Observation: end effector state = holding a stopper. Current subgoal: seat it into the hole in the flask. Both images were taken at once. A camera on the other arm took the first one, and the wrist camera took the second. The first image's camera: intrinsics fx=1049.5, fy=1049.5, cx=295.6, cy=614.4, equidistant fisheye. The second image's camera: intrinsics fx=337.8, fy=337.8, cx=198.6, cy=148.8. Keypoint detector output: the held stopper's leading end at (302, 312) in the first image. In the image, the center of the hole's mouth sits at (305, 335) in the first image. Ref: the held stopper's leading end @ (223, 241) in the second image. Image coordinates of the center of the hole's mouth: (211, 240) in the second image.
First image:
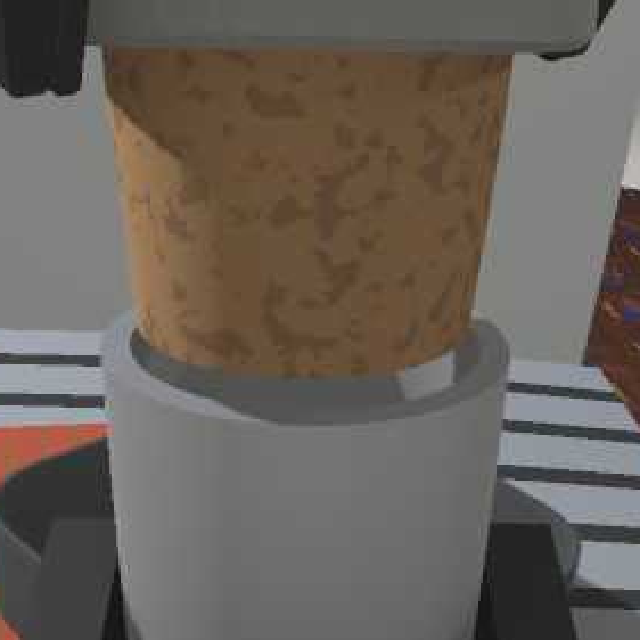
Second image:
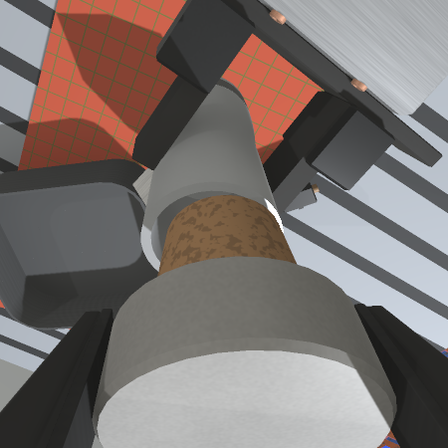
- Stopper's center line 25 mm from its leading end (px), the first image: (307, 42)
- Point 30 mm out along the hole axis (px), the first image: (311, 26)
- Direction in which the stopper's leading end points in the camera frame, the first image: [-0.01, 0.80, 0.60]
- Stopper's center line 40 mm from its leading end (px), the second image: (242, 420)
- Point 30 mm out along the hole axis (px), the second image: (218, 346)
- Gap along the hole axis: 4.0 mm
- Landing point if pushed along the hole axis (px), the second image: (222, 231)
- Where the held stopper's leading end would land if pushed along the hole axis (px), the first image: (302, 352)
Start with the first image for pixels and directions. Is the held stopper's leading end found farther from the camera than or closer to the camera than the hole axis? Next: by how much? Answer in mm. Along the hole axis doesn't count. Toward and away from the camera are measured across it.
Closer, 4.4 mm
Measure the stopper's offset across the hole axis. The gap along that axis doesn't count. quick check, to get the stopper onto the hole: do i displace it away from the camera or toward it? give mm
away from the camera, 4.4 mm
